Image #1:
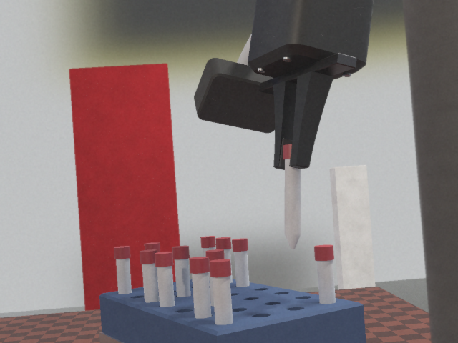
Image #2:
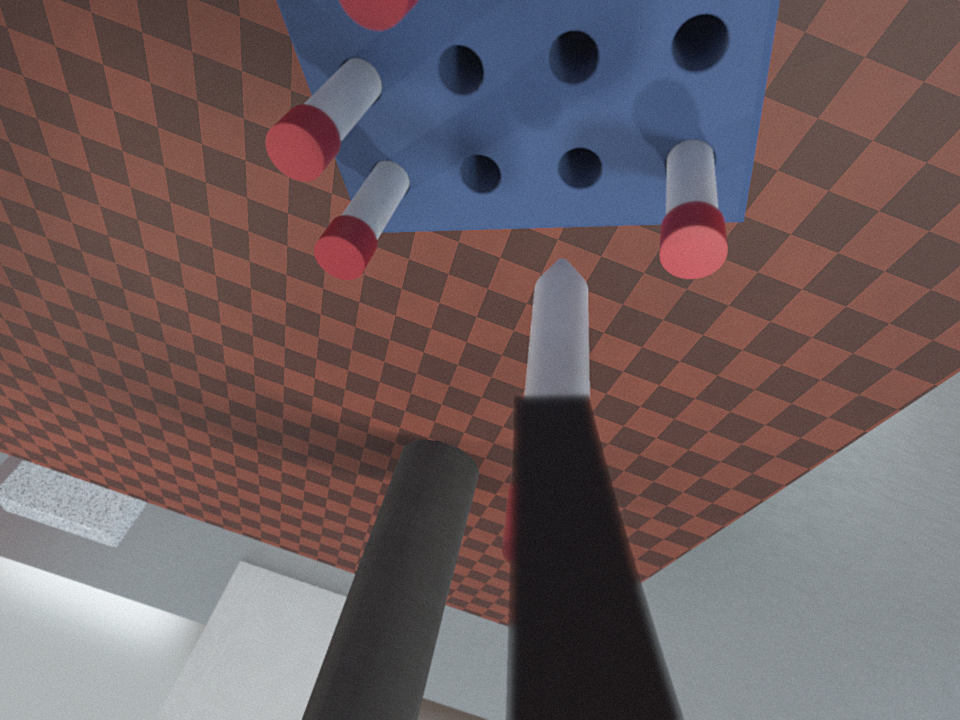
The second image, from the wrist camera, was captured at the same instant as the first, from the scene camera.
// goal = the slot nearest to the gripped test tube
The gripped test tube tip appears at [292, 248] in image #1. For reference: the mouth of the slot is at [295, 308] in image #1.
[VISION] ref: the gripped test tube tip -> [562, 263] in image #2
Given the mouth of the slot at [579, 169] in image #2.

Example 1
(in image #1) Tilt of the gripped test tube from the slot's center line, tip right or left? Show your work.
Tip at [292, 248]
30 mm back along its center line: [292, 197]
If it were straight, that would be at [289, 197]
The difference has a component of 3.7 px right
At about 1.71 px/mm, that's 3.7 / 1.71 = 2.2 mm
Its tail end leans asin(2.2 / 30) = 4° that way, so its tip points left
So: left
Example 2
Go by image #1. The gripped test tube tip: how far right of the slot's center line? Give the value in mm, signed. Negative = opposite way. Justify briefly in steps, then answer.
Tip at [292, 248], slot at [295, 308]
Gap along the axis ≈ 34.9 mm
Pushed straight in, it lands at [297, 308]
Its miss has a component of 1.7 px right
Scale that way ≈ 1.72 px/mm
Offset = 1.7 / 1.72 = 1.0 mm
So: 1.0
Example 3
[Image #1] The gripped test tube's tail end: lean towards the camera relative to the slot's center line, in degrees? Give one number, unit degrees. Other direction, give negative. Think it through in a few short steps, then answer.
If it were straight, the gripped test tube would be seen about 84° from end-on
It's seen about 89° from end-on
Its tail end leans 89 - 84 = 5° farther from the camera, so its tip points closer to the camera
So: -5
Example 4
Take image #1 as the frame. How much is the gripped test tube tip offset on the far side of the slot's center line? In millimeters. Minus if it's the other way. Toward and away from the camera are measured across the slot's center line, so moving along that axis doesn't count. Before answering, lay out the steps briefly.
Image #1: tip at [292, 248], slot at [295, 308]
Image #2: tip at [562, 263], slot at [579, 169]
Let g be the gap along the axis, d the offset away from image #1's camera, and s the offset to the right in image #1
s ≈ 1.0 mm
In image #1 it looks 34.1 mm out along the axis: 0.98 g + 0.2 d = 34.1
In image #2 it looks 17.5 mm out along the axis: 0.47 g - 0.82 d + 0.31 s = 17.5
Solving: g = 35.0 mm, d = -0.9 mm
So: -0.9
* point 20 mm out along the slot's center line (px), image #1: [292, 274]
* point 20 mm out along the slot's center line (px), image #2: [569, 216]
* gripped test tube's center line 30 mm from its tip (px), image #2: [557, 372]
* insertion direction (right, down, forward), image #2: [0.23, -0.72, 0.66]
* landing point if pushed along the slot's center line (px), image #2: [581, 173]
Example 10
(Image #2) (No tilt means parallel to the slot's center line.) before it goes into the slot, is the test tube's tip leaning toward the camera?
no
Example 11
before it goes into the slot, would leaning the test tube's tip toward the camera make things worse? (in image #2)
no
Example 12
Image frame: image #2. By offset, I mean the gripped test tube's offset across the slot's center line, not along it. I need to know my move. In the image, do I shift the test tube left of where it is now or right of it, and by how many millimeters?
Left of it, 0.6 mm
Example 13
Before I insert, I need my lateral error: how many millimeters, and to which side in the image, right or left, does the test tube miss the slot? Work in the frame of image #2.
0.6 mm, right
